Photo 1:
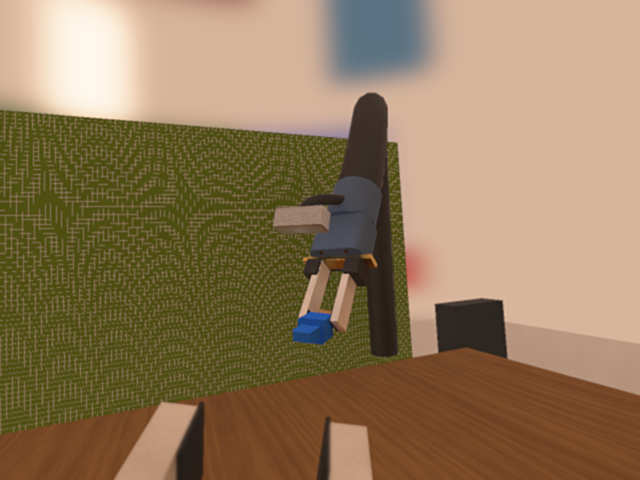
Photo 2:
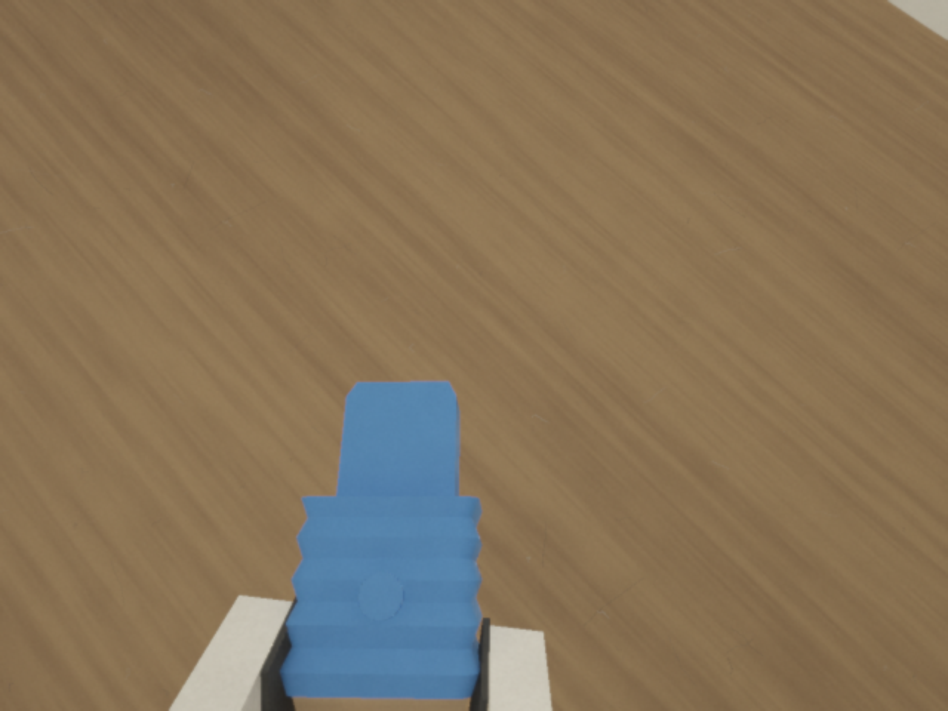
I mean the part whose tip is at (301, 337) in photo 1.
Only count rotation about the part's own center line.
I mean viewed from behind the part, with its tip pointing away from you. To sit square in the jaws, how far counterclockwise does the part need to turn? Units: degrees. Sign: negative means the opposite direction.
-5
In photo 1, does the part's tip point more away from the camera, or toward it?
Toward
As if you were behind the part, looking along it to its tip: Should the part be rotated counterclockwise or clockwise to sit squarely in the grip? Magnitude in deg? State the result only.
Clockwise, 5°
